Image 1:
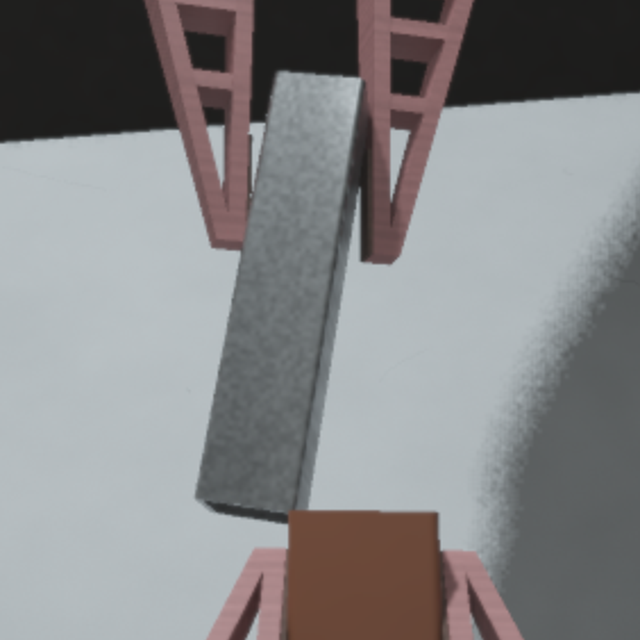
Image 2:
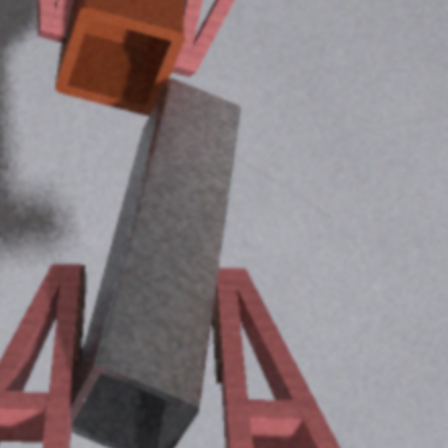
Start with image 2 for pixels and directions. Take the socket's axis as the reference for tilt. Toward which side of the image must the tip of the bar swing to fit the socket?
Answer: Left
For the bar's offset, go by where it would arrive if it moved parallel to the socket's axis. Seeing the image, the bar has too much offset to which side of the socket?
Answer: The right
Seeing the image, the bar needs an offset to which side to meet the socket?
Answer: The left
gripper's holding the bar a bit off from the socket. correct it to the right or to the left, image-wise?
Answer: to the left
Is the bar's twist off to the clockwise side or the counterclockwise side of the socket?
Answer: clockwise
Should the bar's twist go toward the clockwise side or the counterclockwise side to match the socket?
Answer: counterclockwise
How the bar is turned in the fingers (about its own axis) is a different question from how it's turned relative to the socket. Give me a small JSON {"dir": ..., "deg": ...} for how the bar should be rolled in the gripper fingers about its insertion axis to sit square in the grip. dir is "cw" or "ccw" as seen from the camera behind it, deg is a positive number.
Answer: {"dir": "ccw", "deg": 21}
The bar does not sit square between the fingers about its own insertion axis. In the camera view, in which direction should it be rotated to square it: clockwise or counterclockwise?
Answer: Counterclockwise
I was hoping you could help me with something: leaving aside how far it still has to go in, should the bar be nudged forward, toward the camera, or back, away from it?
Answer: forward
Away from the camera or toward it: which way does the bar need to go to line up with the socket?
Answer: toward
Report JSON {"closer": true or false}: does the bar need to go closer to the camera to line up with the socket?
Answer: {"closer": true}
